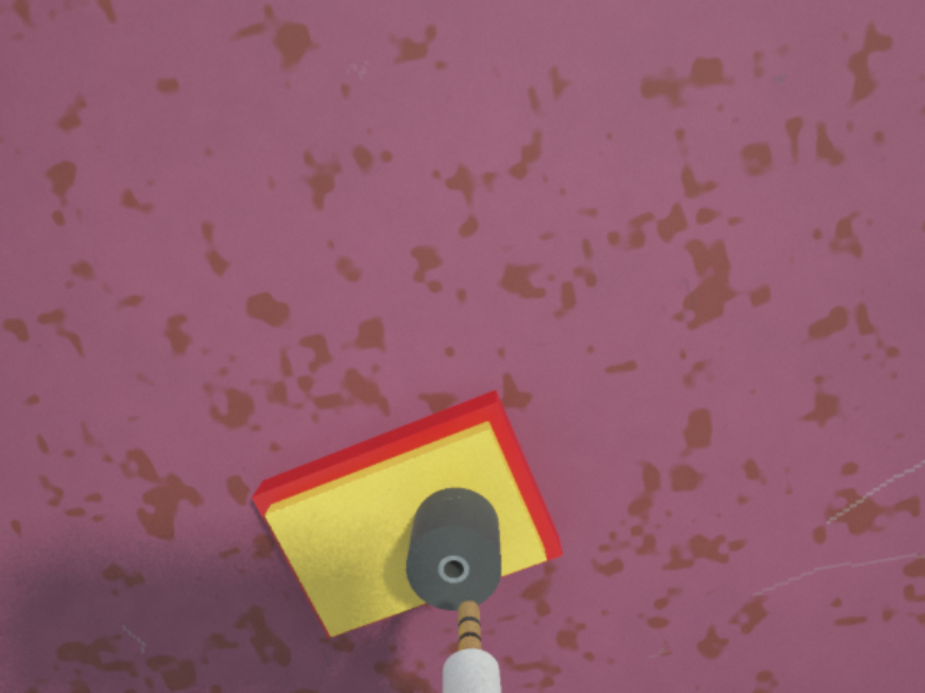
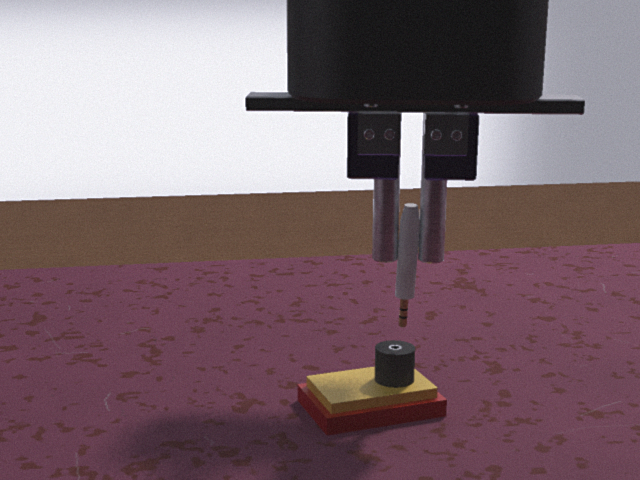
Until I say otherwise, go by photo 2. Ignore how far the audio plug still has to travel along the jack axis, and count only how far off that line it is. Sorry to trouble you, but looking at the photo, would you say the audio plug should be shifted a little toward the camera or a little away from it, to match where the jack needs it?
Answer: away

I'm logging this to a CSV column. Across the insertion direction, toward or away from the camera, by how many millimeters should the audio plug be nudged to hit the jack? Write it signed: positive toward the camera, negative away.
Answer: -1

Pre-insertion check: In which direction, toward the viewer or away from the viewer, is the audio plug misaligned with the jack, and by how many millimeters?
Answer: Toward the viewer, 1 mm

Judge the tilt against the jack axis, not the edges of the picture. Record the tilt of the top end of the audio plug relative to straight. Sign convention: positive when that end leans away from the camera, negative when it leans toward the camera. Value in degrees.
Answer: -3°

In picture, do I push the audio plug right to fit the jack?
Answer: No

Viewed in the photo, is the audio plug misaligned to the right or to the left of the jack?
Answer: Right

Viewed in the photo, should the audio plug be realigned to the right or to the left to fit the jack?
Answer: Left

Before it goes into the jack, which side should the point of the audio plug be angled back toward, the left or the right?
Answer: It should be angled back toward the right.
